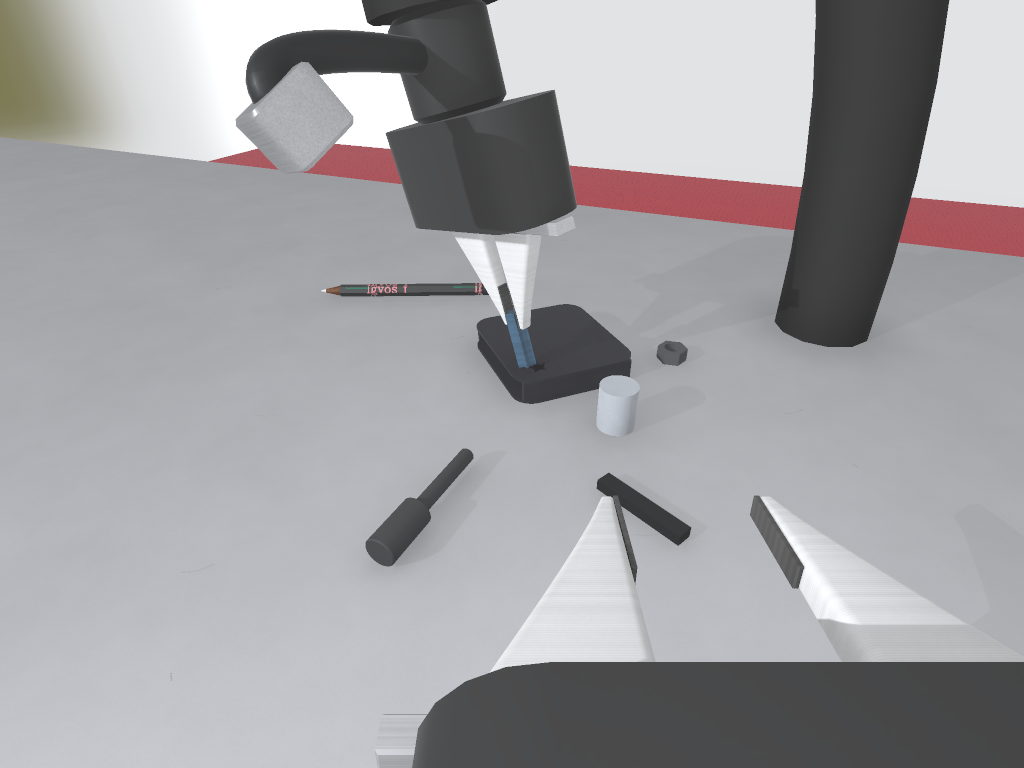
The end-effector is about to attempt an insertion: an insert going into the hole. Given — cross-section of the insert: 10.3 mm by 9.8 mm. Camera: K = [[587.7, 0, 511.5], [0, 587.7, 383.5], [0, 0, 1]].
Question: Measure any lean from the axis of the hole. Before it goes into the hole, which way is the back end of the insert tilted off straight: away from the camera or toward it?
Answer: The back end is tilted 4.7° away from the camera.
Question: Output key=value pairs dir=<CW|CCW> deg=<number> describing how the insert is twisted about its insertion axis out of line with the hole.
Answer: dir=CCW deg=15.9
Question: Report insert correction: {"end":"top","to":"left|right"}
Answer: {"end":"top","to":"right"}
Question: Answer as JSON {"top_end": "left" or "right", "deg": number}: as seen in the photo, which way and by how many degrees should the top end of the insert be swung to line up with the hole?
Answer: {"top_end": "right", "deg": 13.7}
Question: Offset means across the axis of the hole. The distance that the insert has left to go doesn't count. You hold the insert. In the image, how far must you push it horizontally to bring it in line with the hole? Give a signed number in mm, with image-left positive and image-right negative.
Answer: -6 mm
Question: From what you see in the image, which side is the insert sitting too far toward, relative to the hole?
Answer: The left
